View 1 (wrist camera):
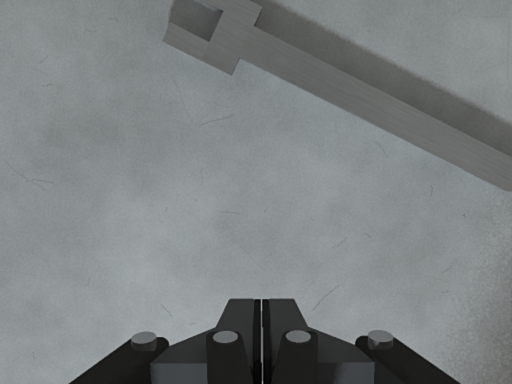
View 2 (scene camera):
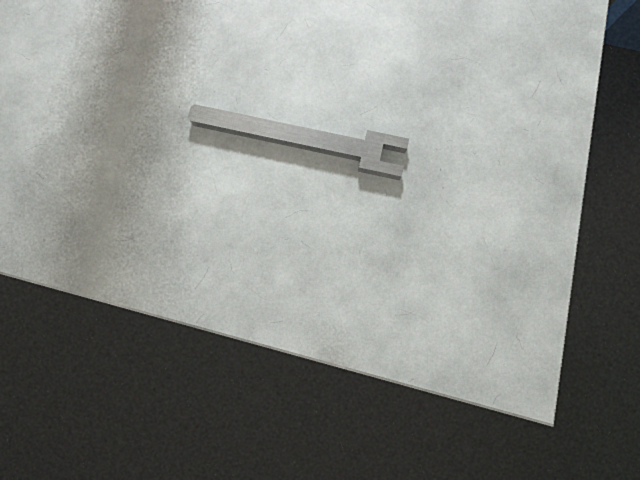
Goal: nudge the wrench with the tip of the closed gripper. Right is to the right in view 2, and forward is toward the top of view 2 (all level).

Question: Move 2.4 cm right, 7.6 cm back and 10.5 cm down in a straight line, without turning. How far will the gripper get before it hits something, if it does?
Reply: All the way
